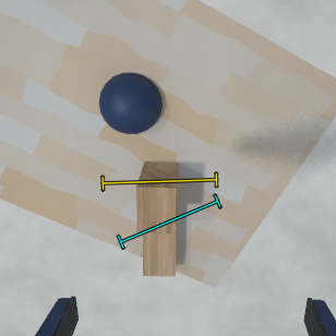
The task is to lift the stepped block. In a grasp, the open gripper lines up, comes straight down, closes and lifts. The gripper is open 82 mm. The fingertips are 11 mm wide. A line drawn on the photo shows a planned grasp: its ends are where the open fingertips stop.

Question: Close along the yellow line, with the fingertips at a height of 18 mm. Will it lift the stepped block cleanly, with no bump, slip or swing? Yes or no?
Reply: Yes
